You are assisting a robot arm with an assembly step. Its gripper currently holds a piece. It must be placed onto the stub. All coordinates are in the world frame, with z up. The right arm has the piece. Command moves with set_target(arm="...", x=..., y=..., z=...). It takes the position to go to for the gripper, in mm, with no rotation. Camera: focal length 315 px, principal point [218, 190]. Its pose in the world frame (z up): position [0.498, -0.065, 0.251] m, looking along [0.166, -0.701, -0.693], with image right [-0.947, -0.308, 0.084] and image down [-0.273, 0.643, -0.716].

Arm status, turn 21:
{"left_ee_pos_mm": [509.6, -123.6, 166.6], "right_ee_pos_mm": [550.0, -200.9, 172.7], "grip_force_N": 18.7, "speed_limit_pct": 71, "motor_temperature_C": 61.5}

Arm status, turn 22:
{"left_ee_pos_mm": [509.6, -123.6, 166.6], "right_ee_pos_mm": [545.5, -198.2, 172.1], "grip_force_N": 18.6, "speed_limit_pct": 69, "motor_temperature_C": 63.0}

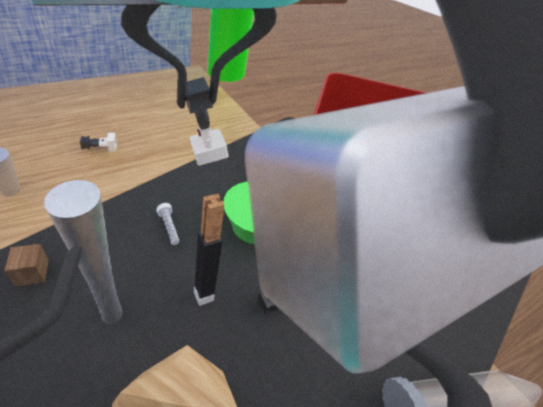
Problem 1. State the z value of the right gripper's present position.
172.1

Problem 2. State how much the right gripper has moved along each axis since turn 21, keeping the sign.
[-4.5, 2.7, -0.6]

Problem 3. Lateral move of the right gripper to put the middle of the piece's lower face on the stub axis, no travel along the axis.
set_target(arm="right", x=537.5, y=-187.3, z=172.1)
